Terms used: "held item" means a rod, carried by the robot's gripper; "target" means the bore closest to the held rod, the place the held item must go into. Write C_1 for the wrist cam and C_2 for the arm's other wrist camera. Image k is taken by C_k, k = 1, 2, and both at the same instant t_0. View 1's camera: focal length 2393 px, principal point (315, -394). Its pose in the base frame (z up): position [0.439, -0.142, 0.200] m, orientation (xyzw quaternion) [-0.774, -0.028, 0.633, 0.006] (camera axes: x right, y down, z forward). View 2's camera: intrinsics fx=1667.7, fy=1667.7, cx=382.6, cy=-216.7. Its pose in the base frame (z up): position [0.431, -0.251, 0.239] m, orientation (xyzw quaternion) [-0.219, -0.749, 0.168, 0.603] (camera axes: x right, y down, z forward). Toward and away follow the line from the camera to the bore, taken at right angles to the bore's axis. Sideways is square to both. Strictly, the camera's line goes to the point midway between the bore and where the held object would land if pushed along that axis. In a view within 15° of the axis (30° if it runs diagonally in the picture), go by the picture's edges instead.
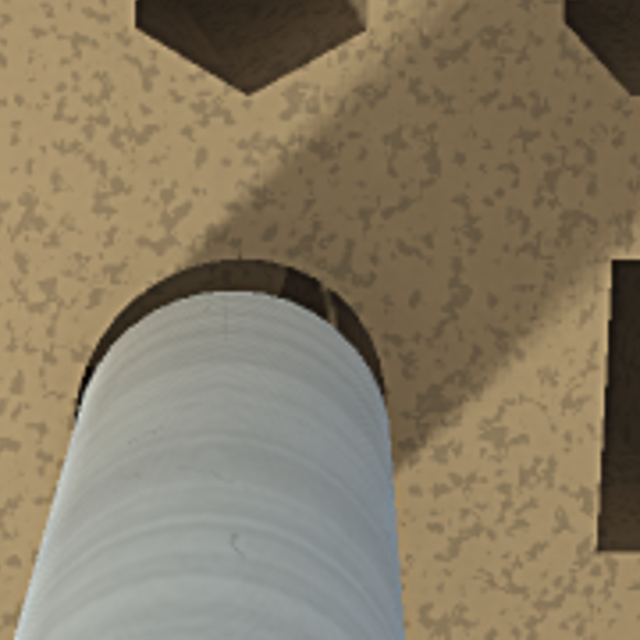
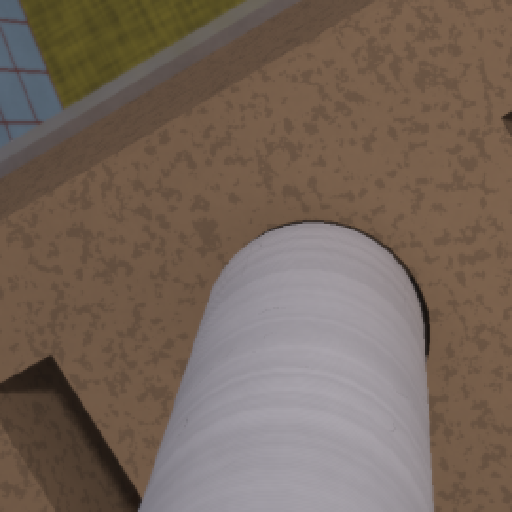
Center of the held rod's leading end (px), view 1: (232, 447)
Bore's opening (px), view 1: (232, 414)
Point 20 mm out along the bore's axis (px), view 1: (284, 531)
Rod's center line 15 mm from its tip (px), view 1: (223, 536)
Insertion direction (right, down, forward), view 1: [-0.20, -0.04, 0.98]
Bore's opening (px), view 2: (321, 325)
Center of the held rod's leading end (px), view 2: (313, 332)
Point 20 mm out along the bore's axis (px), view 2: (274, 423)
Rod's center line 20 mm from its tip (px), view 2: (303, 411)
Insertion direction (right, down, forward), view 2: [0.18, -0.13, 0.98]
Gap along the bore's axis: 4 mm
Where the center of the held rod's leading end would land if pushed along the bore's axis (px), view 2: (321, 315)
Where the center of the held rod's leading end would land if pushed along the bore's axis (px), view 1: (224, 427)
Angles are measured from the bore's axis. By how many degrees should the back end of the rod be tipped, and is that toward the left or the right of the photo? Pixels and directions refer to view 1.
10.4°, toward the right.
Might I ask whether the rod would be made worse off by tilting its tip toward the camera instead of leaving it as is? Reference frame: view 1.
No
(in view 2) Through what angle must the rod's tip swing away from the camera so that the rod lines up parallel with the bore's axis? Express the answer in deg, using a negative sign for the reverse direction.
-9.7
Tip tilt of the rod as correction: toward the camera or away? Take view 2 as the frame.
As correction, the tip should be tilted 9.7° toward the camera.
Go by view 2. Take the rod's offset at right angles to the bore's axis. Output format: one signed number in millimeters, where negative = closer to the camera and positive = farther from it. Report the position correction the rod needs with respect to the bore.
1
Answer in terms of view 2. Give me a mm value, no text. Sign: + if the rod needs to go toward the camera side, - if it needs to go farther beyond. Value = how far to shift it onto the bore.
-1
